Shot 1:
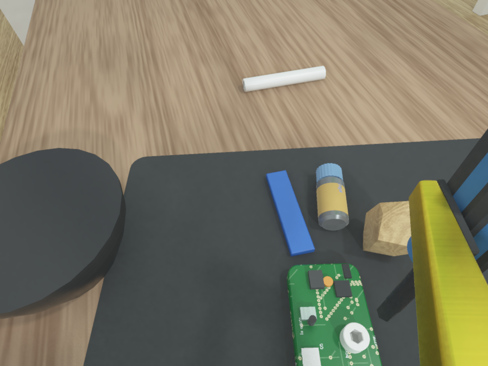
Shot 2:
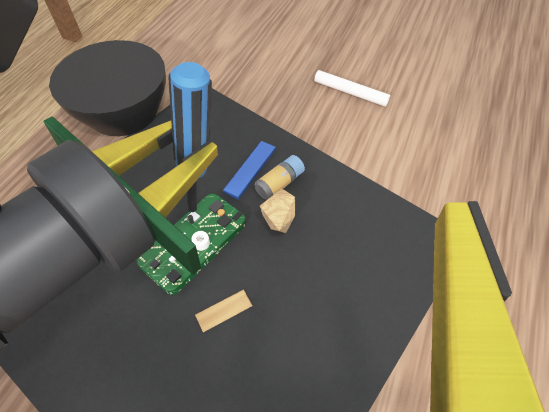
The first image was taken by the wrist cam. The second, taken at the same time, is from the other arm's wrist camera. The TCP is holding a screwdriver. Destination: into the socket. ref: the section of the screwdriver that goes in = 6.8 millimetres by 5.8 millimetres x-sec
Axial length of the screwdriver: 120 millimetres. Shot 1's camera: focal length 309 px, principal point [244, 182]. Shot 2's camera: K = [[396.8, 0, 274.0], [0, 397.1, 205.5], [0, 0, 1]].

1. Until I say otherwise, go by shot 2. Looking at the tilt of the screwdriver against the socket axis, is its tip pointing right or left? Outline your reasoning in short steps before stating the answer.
Tip at [192, 209]
50 mm back along its center line: [191, 163]
If it were straight, that would be at [179, 165]
The difference has a component of 12.2 px right
At about 1.61 px/mm, that's 12.2 / 1.61 = 7.6 mm
Its back end leans asin(7.6 / 50) = 9° that way, so its tip points left
Final answer: left

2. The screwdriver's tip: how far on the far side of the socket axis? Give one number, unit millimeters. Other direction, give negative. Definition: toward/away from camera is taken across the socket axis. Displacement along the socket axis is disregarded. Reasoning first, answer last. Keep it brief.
Shot 2: tip at [192, 209], socket at [200, 237]
Shot 1: tip at [384, 314], socket at [356, 336]
Let g be the gap along the axis, d the offset away from shot 2's camera, and s the offset to the right in shot 2
s ≈ 0.5 mm
In shot 2 it looks 21.9 mm out along the axis: 0.51 g + 0.86 d = 21.9
In shot 1 it looks 14.9 mm out along the axis: 0.33 g - 0.45 d + 0.83 s = 14.9
Solving: g = 43.5 mm, d = -0.3 mm
Final answer: -0.3
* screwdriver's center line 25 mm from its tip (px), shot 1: [409, 287]
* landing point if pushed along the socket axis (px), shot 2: [200, 238]
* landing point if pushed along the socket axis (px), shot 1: [357, 335]
